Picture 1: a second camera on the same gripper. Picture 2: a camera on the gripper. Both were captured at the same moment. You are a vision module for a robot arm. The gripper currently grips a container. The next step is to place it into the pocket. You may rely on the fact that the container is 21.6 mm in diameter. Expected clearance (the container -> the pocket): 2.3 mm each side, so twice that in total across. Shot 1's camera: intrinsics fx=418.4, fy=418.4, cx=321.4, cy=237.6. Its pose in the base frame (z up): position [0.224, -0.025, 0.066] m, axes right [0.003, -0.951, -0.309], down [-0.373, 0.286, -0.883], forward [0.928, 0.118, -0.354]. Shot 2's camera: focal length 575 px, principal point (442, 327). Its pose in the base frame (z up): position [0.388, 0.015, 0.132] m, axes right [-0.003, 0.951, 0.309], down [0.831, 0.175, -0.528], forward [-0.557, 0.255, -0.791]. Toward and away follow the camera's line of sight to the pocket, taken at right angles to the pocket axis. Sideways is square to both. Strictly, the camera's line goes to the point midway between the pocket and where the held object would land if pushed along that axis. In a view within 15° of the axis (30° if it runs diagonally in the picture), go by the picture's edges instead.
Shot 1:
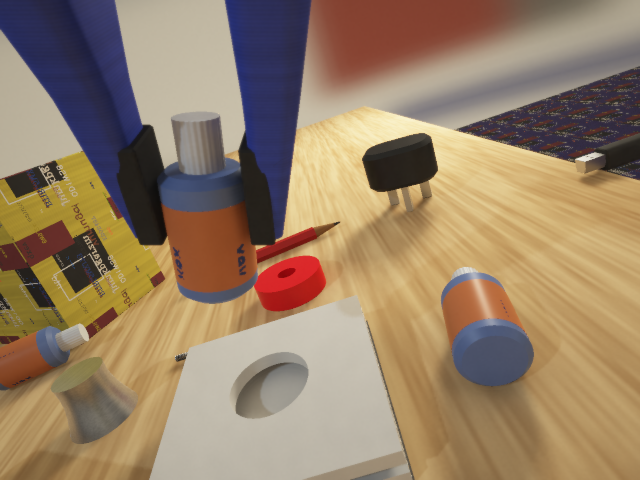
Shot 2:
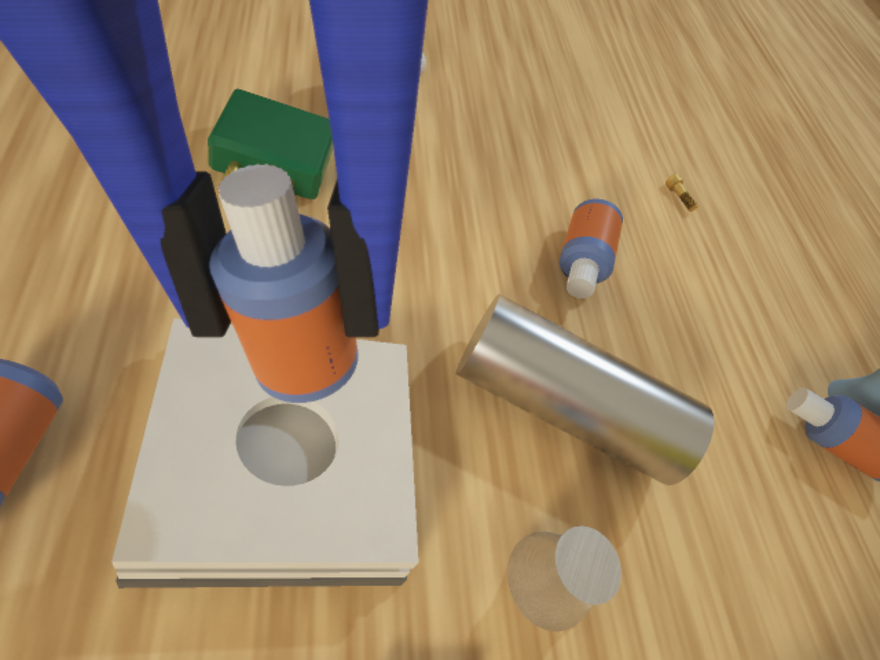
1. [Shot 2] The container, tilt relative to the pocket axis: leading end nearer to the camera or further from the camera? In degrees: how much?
Nearer, 1°
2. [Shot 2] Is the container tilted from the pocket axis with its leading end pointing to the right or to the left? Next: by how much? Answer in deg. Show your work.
Leading end at (308, 365)
30 mm back along its center line: (277, 261)
If it were straight, that would be at (330, 270)
The difference has a component of 54.2 px to the left
At about 5.95 px/mm, that's 54.2 / 5.95 = 9.1 mm
Its back end leans asin(9.1 / 30) = 18° that way, so its leading end points to the right
So: Right, 18°
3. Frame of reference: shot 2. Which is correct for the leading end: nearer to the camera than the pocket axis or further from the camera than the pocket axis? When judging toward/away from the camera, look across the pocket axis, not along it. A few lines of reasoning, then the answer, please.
Shot 2: leading end at (308, 365), pocket at (288, 438)
Shot 1: leading end at (219, 284), pocket at (268, 382)
Let g be the gap along the axis, d the offset away from shot 2's camera, and s the offset to the right in shot 2
s ≈ 0.6 mm
In shot 2 it looks 15.6 mm out along the axis: 0.45 g + 0.89 d = 15.6
In shot 1 it looks 29.7 mm out along the axis: 0.76 g - 0.57 d + 0.3 s = 29.7
Solving: g = 37.7 mm, d = -1.5 mm
So: Nearer
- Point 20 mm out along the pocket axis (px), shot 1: (244, 334)
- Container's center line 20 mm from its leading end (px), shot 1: (210, 219)
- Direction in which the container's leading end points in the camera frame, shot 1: [0.00, 0.88, 0.47]
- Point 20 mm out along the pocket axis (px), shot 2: (297, 399)
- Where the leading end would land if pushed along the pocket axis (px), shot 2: (289, 444)
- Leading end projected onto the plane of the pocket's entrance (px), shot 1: (267, 379)
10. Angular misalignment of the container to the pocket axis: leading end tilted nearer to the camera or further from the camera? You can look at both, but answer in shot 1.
Further
